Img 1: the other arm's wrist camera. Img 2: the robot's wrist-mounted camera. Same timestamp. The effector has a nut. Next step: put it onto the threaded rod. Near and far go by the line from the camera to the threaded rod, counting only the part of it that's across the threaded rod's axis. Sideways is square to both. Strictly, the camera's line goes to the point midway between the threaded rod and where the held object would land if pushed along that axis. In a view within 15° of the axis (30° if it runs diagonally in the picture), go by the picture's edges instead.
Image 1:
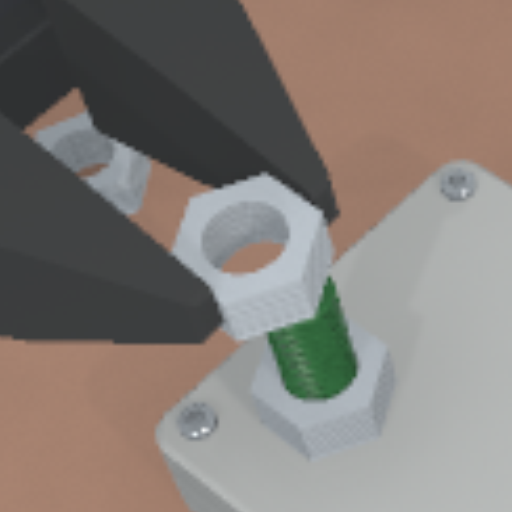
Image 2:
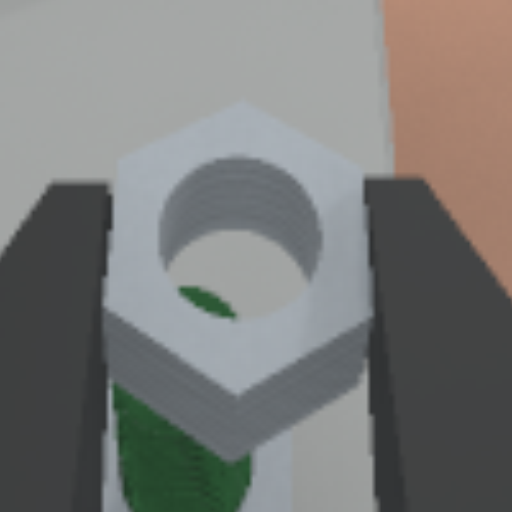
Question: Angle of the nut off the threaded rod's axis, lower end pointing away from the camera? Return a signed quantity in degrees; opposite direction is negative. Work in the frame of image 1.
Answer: 3
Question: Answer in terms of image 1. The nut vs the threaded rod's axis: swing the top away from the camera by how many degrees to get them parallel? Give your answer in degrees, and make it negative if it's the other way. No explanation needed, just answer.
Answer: 3
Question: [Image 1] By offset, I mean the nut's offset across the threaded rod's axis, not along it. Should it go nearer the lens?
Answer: No
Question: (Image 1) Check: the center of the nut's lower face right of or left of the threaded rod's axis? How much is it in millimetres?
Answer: 3.3 mm left
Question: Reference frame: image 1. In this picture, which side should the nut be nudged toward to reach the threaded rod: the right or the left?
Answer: It should be nudged toward the right.
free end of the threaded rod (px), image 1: [294, 292]
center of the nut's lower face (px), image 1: [260, 277]
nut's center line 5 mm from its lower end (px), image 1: [251, 254]
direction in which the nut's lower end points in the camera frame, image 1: [0.06, 0.56, 0.82]
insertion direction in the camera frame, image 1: [0.05, 0.61, 0.79]
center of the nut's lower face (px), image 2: [234, 306]
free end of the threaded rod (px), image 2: [179, 356]
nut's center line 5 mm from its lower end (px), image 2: [237, 264]
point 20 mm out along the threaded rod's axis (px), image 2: [170, 197]
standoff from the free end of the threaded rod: 7.1 mm
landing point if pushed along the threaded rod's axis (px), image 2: [234, 357]
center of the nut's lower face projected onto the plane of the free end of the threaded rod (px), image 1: [272, 311]
